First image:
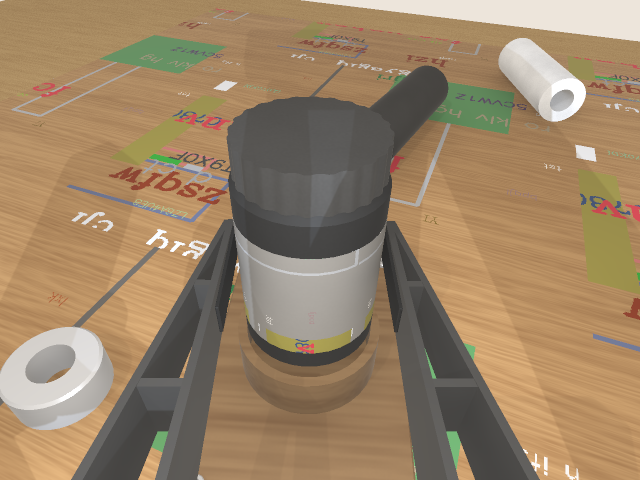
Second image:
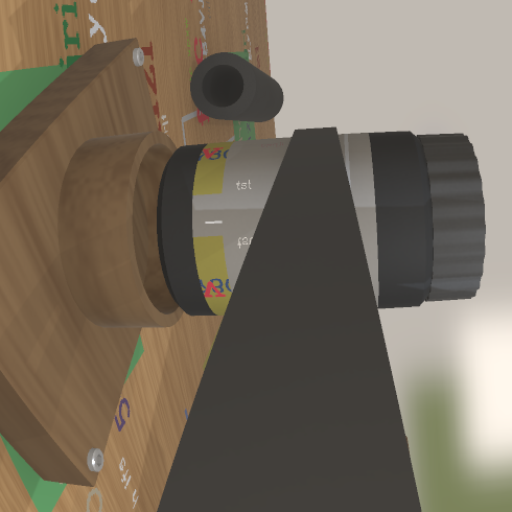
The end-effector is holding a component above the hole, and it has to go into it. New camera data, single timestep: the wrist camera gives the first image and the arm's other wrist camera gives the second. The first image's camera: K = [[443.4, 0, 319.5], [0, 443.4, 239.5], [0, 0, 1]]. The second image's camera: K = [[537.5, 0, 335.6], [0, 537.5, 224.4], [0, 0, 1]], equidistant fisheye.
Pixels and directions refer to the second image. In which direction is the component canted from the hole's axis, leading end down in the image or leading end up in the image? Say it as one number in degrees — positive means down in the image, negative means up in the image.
0
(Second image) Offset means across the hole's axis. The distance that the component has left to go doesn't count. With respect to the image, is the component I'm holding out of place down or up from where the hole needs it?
down
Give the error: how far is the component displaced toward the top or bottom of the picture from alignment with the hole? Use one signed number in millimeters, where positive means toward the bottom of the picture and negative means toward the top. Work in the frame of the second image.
+0.9 mm
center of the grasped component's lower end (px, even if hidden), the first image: (309, 316)
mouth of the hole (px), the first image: (309, 322)
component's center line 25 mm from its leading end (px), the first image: (309, 268)
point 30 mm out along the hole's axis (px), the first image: (309, 266)
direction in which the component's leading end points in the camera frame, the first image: [-0.02, 0.76, 0.65]
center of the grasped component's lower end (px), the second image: (183, 231)
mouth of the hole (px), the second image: (166, 228)
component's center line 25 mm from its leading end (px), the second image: (274, 226)
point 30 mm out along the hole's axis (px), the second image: (273, 222)
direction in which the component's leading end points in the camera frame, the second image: [-1.00, 0.05, 0.03]
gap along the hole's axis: 5.5 mm
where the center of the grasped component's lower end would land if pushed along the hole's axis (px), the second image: (165, 232)
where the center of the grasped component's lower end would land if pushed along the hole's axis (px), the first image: (309, 325)
